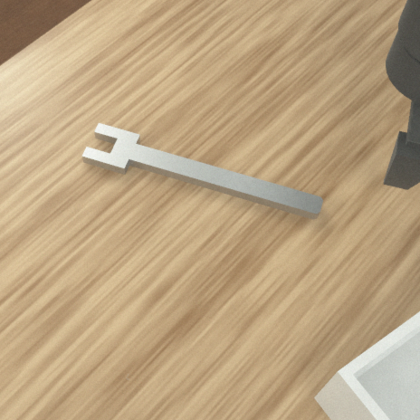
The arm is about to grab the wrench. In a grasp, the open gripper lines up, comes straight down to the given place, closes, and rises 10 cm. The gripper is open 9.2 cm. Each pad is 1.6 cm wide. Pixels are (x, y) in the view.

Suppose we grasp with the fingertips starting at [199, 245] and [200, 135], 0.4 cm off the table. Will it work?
Yes.
